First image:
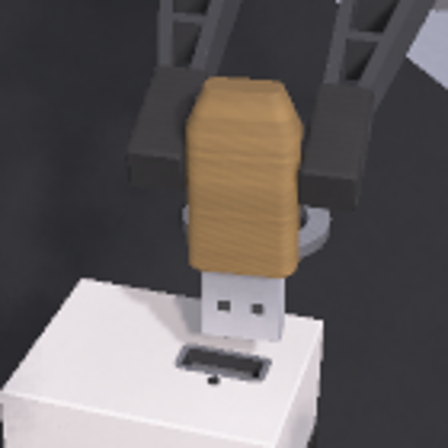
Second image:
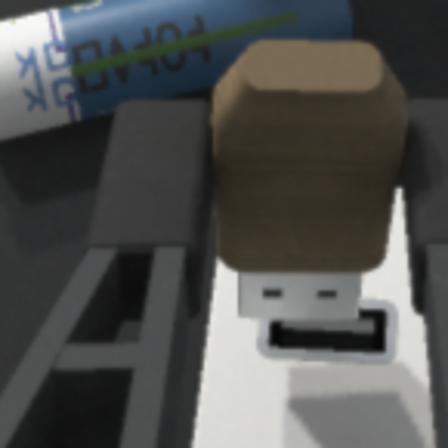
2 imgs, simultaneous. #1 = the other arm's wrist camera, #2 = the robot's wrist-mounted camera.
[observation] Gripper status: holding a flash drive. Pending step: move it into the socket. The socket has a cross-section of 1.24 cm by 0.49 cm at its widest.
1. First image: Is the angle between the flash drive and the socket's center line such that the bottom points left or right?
Right
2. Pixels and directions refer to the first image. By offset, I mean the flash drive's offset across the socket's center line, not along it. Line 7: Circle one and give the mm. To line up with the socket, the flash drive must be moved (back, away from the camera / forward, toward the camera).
Back, away from the camera, 0.7 mm
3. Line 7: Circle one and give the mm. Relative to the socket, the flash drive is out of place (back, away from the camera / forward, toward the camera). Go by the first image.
Forward, toward the camera, 0.7 mm
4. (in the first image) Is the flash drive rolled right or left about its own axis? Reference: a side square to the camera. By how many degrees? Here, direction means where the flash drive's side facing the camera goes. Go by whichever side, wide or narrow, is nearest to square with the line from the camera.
11 degrees left
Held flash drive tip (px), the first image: (243, 331)
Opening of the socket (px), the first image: (222, 363)
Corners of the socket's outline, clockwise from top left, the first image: (189, 347), (265, 361), (257, 379), (180, 364)
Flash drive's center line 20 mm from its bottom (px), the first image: (243, 215)
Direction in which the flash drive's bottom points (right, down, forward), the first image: [0.01, 0.87, 0.50]
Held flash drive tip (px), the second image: (298, 299)
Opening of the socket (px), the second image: (328, 328)
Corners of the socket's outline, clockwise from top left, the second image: (271, 303), (387, 309), (386, 354), (267, 348)
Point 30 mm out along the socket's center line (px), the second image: (331, 177)
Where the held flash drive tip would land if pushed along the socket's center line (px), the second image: (299, 327)
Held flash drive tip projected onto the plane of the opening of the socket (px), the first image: (241, 366)
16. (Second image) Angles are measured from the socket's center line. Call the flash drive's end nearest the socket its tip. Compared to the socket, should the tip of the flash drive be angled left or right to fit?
Right.
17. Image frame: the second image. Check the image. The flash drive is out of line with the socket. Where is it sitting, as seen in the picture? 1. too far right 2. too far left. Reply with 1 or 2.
2
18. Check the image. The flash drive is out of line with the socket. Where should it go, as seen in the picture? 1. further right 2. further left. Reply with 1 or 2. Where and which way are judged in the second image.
1
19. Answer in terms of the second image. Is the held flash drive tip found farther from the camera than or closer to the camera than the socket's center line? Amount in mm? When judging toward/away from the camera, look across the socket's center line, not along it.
0.1 mm farther
